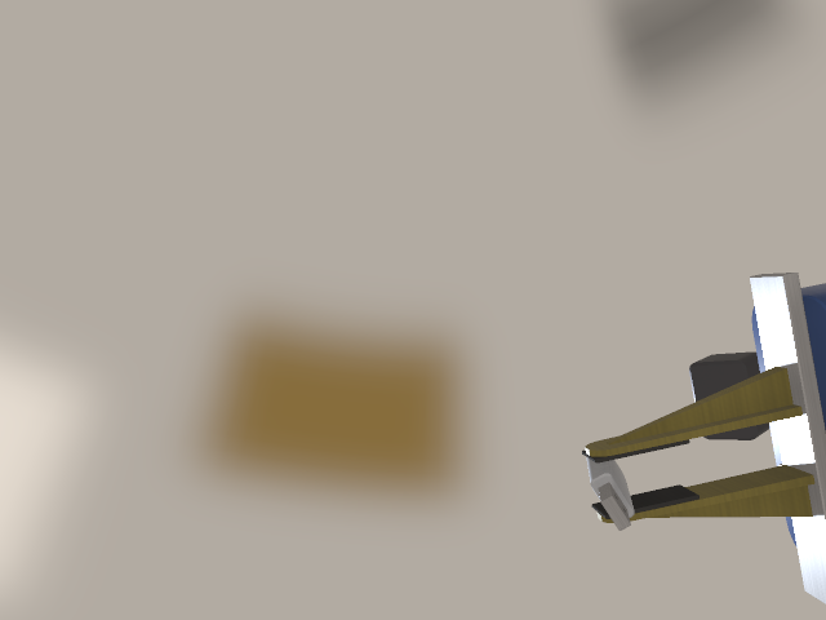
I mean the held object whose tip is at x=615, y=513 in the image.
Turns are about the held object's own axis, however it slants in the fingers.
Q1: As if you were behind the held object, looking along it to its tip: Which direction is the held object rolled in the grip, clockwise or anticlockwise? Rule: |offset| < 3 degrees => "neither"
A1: clockwise
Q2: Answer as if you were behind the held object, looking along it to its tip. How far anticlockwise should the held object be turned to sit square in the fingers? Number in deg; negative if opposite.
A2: 22
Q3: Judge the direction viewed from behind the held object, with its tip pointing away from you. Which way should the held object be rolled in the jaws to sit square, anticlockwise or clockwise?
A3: anticlockwise
